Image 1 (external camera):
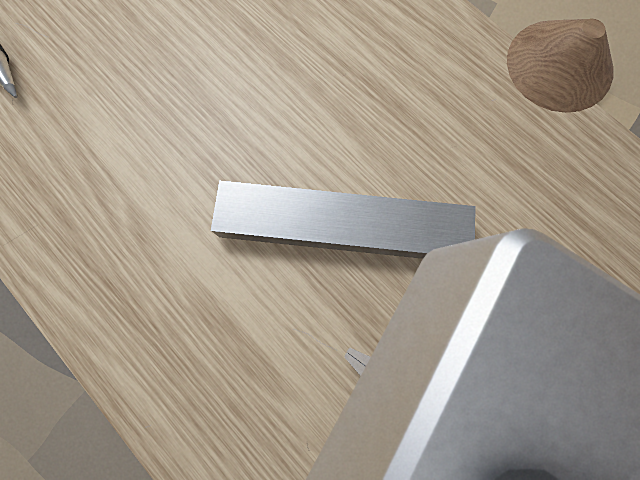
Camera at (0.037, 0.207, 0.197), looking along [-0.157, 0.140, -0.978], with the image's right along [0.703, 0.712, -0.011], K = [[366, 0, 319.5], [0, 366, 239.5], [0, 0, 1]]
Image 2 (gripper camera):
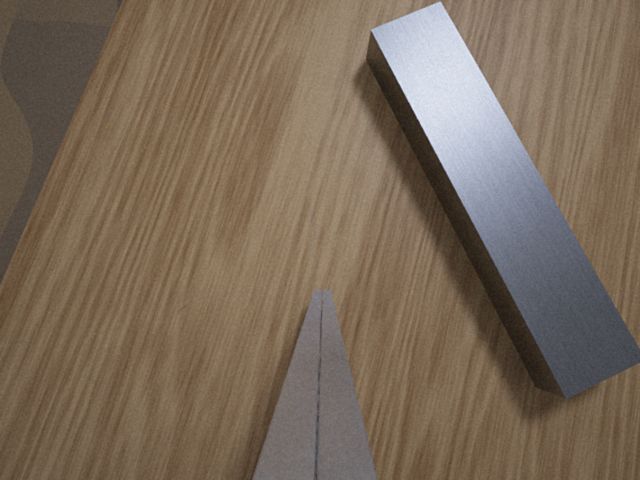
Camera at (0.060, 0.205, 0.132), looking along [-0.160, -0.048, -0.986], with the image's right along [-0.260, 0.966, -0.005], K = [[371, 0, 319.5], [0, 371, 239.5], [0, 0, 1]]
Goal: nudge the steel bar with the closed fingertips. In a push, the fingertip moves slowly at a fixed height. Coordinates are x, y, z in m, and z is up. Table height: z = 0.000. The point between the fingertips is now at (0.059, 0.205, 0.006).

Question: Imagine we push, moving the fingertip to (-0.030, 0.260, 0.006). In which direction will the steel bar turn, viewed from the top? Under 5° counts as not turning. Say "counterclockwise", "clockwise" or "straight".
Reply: clockwise
